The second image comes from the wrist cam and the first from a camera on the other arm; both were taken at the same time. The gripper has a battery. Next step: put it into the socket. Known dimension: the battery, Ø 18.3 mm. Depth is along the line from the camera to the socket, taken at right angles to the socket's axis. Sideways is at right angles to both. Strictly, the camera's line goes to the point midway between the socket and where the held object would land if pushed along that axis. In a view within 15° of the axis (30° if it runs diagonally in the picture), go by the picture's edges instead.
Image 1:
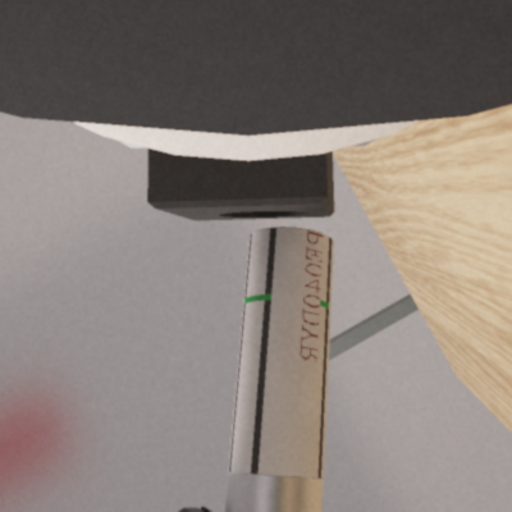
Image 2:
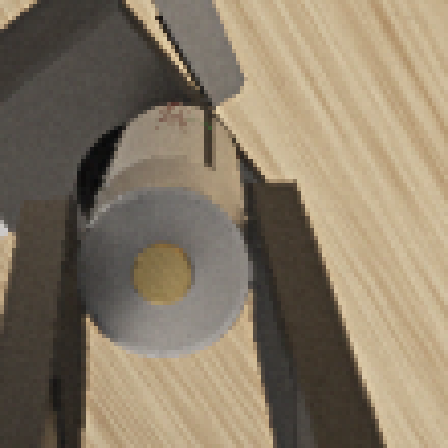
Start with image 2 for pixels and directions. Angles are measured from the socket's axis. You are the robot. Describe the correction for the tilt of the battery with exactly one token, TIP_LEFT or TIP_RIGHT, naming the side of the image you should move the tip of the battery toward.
TIP_LEFT
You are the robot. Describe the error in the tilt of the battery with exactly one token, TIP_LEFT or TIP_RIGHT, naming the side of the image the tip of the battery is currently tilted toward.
TIP_RIGHT
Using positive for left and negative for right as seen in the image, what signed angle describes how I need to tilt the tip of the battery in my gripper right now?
6°
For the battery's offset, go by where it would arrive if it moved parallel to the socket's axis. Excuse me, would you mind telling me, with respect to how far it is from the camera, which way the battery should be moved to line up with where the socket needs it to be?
Farther from the camera
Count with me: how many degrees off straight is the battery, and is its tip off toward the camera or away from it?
14 degrees, away from the camera.
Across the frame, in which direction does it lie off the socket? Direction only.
right
